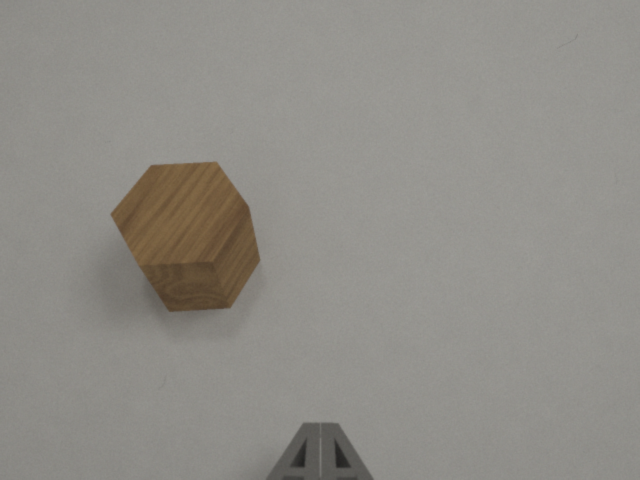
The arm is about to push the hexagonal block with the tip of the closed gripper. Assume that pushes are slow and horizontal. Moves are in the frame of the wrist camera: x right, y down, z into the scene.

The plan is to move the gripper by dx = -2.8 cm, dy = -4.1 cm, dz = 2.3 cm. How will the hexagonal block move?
It slides along with almost no turn.

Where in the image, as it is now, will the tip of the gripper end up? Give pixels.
[222, 261]
